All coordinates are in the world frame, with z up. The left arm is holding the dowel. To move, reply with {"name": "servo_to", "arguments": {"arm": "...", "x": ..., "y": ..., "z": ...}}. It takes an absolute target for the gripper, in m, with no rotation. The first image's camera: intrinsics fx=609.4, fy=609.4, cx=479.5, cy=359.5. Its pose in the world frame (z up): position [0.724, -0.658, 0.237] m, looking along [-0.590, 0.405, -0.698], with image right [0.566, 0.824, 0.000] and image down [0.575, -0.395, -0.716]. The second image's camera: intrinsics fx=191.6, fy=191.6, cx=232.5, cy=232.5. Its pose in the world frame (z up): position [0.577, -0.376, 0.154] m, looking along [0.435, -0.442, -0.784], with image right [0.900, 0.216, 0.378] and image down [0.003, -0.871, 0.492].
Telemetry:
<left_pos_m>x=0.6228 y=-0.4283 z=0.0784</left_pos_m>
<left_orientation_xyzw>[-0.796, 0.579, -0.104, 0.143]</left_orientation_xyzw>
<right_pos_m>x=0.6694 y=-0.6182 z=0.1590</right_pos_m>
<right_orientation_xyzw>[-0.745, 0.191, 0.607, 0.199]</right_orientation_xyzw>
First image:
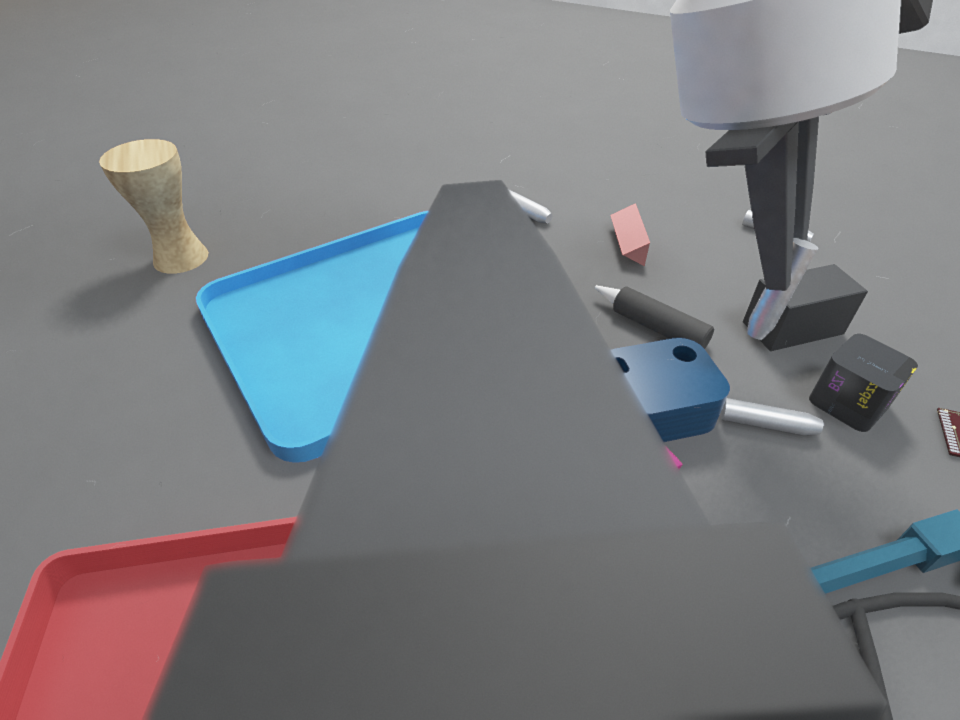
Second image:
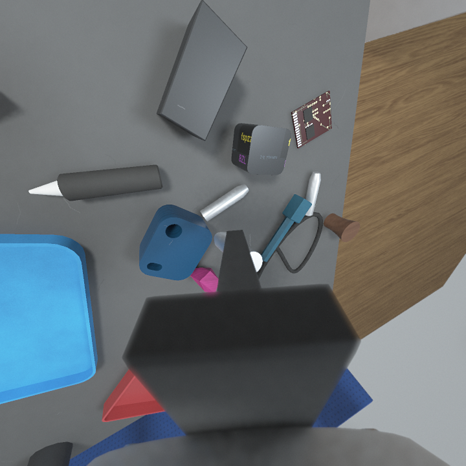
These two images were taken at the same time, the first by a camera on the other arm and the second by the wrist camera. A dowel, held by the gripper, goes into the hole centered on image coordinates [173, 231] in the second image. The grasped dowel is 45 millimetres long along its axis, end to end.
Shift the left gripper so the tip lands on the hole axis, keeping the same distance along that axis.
{"name": "servo_to", "arguments": {"arm": "left", "x": 0.5977, "y": -0.4381, "z": 0.0784}}
